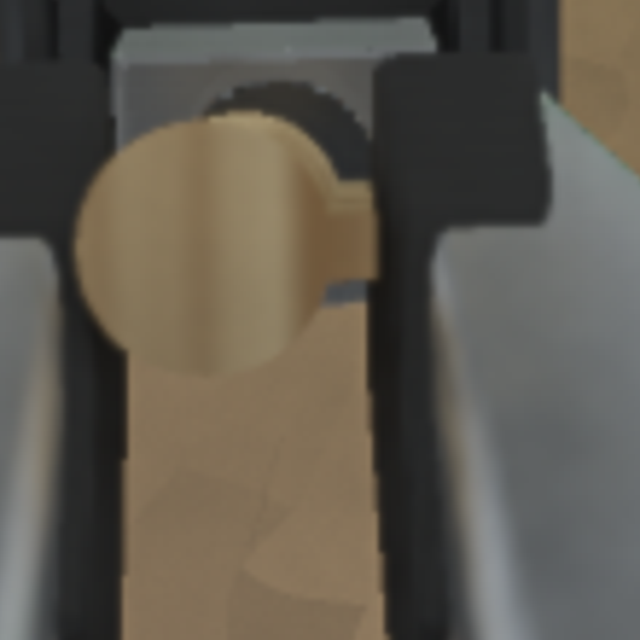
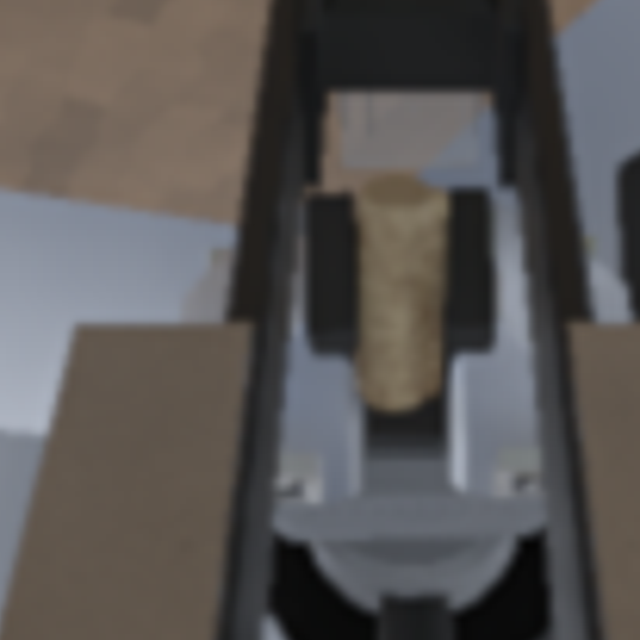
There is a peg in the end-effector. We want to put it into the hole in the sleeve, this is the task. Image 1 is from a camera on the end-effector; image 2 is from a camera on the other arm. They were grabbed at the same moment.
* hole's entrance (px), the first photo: (278, 183)
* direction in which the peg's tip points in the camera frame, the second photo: [0.02, -0.93, -0.37]
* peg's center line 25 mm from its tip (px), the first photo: (211, 241)
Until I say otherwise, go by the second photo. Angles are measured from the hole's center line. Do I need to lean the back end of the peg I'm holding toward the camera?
No.
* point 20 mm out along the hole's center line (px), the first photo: (275, 276)
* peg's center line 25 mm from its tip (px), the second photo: (393, 361)
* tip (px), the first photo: (244, 210)
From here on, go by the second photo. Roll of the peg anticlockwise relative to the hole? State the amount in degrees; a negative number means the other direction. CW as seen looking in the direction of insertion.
-1.0
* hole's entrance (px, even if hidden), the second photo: (410, 135)
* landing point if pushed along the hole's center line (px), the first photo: (247, 175)
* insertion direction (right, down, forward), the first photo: [0.02, -0.22, 0.97]
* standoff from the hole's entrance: 0.0083 m
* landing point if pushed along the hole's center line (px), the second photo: (397, 137)
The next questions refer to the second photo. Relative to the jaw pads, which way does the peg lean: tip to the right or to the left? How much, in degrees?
right, 2.9°
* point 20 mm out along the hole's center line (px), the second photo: (410, 261)
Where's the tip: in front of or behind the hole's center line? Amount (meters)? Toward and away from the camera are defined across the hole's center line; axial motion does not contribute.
in front, 0.0005 m
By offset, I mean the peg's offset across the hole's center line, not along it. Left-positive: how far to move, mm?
-1.6 mm
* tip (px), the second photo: (397, 191)
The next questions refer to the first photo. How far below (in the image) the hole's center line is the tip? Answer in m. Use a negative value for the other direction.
-0.0004
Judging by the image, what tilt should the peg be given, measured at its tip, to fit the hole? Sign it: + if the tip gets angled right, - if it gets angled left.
-1.8°
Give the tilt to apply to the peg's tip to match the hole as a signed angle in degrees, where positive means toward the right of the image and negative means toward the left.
-1.8°
